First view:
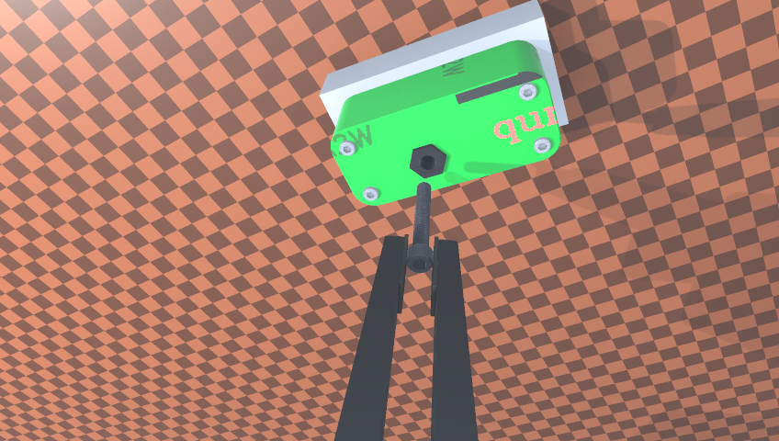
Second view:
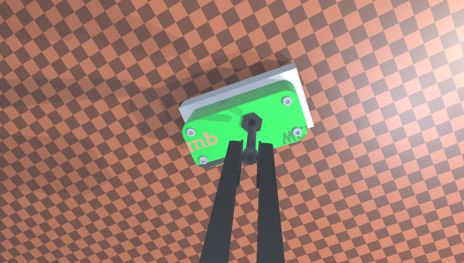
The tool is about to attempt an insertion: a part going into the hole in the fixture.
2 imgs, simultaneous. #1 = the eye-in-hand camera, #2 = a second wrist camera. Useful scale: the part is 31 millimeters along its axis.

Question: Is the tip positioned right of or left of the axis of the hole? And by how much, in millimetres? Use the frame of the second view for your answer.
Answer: 0.6 mm right
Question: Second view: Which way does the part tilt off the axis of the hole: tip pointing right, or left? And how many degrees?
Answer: 0 degrees
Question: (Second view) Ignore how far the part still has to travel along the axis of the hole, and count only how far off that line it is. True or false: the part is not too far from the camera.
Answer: True
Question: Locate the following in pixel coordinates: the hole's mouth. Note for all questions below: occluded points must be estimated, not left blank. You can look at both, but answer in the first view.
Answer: (427, 162)
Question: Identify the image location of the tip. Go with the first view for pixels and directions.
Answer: (424, 187)
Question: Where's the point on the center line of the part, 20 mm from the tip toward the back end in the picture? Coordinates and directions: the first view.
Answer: (421, 234)
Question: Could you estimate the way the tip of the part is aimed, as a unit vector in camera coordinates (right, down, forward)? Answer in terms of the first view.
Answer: [0.08, -0.62, 0.78]
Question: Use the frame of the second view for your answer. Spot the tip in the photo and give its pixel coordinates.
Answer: (252, 129)
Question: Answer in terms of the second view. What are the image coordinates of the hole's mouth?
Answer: (251, 123)
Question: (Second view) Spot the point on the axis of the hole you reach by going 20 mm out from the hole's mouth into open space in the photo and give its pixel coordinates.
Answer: (250, 139)
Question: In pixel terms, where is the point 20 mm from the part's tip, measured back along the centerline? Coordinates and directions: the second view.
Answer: (250, 146)
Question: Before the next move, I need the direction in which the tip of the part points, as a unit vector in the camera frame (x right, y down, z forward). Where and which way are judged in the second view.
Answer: [0.09, -0.37, 0.92]
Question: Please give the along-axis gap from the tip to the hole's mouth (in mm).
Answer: 10.5
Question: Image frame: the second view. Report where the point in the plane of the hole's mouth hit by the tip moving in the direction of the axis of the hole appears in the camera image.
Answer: (253, 121)
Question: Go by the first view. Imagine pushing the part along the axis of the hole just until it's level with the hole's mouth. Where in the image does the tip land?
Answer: (425, 166)
